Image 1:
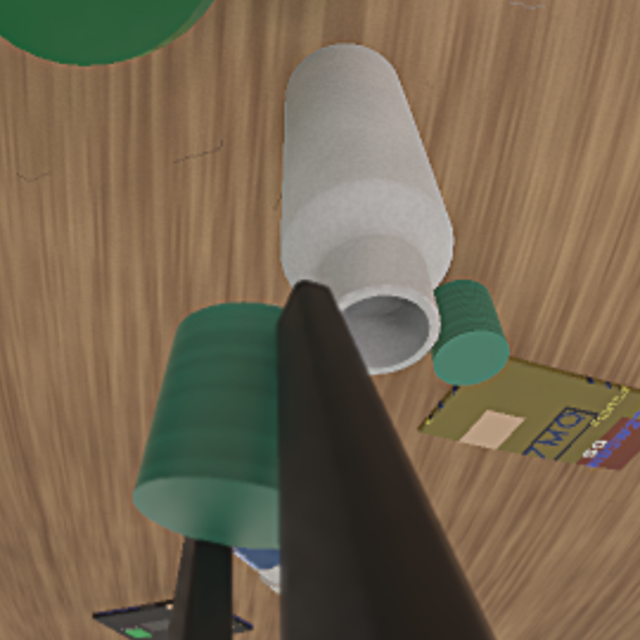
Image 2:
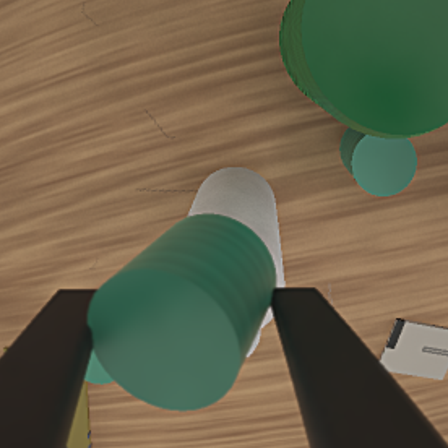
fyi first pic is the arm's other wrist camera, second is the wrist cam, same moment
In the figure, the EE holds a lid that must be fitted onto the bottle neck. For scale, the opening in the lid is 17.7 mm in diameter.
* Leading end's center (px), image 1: (257, 351)
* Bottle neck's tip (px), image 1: (379, 333)
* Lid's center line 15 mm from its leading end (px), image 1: (240, 459)
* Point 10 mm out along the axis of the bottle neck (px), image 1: (386, 384)
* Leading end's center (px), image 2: (214, 274)
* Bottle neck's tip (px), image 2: (216, 332)
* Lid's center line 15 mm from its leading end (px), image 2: (180, 318)
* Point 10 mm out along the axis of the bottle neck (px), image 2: (212, 362)
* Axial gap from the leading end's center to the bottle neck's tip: 9.8 mm
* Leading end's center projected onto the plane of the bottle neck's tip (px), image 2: (219, 250)
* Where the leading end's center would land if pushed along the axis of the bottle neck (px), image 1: (261, 301)

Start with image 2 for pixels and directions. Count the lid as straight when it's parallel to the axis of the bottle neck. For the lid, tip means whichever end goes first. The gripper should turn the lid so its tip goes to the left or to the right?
So the tip goes to the left.

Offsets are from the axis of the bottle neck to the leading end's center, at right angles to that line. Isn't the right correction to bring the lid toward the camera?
No

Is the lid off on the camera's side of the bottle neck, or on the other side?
the camera's side
